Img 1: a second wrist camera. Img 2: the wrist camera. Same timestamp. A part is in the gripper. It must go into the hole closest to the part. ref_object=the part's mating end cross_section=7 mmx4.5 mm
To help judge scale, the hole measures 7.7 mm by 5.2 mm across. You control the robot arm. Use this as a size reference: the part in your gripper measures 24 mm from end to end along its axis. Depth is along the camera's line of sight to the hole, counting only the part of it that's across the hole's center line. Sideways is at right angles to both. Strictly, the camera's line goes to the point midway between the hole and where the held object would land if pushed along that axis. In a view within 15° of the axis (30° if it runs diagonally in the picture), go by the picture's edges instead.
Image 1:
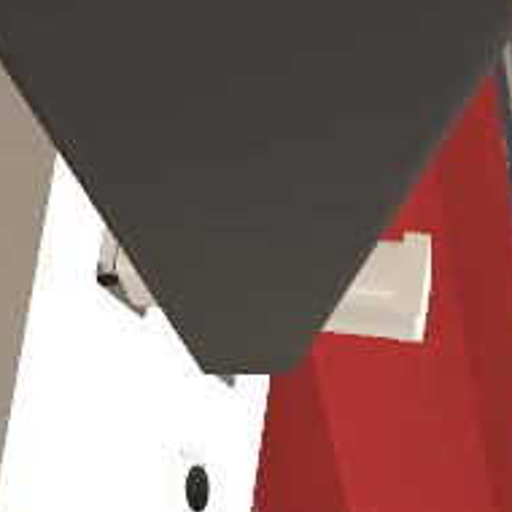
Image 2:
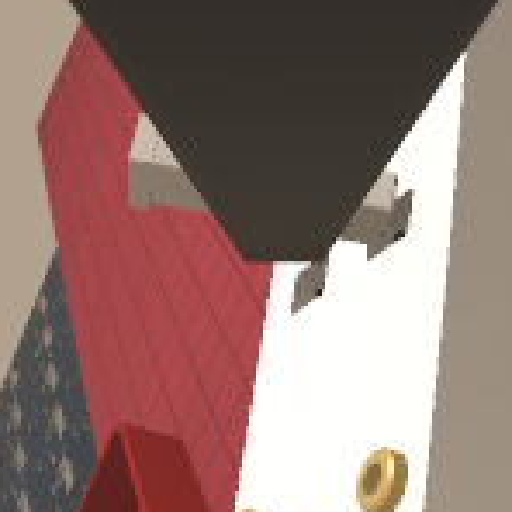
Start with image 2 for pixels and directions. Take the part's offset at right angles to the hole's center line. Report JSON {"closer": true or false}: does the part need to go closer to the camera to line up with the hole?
{"closer": false}

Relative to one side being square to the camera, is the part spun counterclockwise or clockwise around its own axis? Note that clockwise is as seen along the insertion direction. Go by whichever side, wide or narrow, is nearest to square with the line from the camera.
Counterclockwise

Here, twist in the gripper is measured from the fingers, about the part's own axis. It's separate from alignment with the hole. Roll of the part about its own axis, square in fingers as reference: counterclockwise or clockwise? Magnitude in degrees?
Counterclockwise, 3°

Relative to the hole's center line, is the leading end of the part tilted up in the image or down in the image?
Up

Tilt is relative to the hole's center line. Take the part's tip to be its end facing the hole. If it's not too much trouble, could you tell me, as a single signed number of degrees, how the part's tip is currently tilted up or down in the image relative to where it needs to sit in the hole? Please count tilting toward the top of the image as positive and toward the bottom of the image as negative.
+10°

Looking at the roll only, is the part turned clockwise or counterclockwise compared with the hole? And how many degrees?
0°

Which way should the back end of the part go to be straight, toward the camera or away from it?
Toward the camera, by 18°.

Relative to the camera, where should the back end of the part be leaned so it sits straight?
Toward the camera

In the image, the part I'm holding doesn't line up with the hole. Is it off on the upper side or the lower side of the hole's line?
upper

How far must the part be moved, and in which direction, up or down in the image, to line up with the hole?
1.3 mm down
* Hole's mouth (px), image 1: (125, 271)
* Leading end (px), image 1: (125, 261)
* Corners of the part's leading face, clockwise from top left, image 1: (121, 214), (139, 255), (129, 306), (110, 268)
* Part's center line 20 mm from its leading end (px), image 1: (375, 285)
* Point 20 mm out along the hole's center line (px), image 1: (350, 249)
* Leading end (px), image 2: (388, 210)
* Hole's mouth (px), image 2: (389, 225)
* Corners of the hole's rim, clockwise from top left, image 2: (370, 218), (413, 185), (408, 233), (365, 264)
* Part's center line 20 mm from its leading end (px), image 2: (176, 168)
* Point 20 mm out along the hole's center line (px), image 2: (197, 149)
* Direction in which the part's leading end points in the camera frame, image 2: [0.98, 0.19, 0.07]
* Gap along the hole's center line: 1.3 mm
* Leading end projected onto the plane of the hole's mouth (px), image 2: (400, 215)
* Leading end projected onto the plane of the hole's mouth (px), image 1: (112, 263)

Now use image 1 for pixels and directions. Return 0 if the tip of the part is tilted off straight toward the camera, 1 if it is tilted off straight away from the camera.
0

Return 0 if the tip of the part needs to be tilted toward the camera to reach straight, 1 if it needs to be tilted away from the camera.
1
